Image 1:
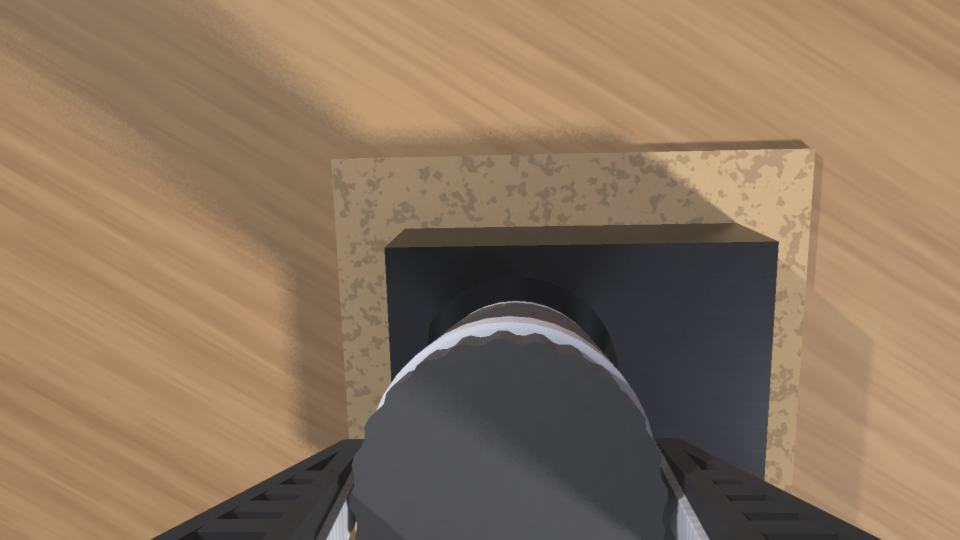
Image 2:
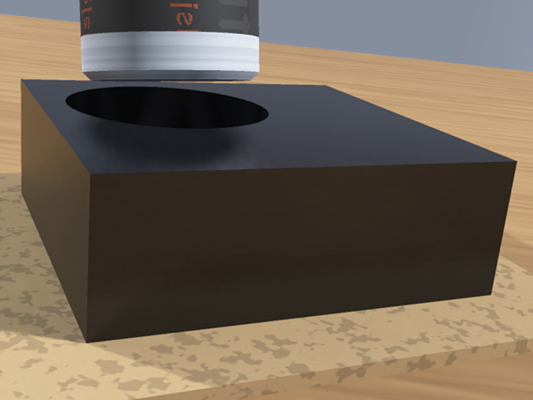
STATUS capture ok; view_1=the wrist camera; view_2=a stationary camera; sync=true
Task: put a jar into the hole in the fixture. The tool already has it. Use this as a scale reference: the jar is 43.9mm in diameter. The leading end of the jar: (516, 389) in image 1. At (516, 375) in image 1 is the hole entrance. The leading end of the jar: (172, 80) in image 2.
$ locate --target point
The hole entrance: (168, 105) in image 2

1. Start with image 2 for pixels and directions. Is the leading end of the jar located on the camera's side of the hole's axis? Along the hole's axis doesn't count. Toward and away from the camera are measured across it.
yes
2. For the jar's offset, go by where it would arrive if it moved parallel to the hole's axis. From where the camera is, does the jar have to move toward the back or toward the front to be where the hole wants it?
back
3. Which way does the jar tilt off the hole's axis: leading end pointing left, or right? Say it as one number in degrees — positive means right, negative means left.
4
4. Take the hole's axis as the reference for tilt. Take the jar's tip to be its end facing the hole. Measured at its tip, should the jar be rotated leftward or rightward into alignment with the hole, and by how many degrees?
Leftward, 4°
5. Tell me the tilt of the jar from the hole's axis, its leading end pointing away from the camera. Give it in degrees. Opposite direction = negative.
-10
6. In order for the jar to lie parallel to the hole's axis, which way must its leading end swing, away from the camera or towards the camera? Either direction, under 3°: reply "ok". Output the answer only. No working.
away
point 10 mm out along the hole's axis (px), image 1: (516, 389)
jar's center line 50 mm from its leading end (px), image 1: (511, 439)
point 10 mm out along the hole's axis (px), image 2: (171, 66)
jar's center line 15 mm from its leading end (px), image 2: (170, 19)
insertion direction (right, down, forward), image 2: [-0.09, 0.95, 0.30]
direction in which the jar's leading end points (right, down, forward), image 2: [0.00, 0.99, 0.13]
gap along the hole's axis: 6.6 mm
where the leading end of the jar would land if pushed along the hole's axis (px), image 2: (170, 106)
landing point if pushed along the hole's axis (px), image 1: (516, 380)
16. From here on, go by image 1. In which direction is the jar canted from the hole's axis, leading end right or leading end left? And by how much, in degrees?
right, 1°
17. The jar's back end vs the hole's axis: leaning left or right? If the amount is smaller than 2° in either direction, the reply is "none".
none
